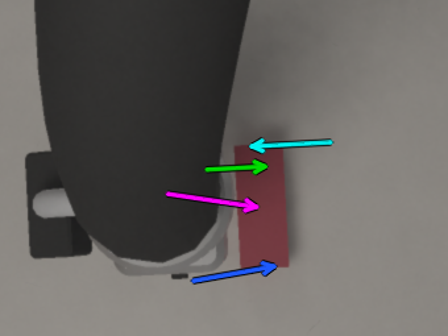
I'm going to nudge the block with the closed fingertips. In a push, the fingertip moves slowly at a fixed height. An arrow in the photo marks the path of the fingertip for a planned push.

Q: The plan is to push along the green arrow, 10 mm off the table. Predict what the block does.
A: It slides, and turns clockwise by about 25° (seen from above).
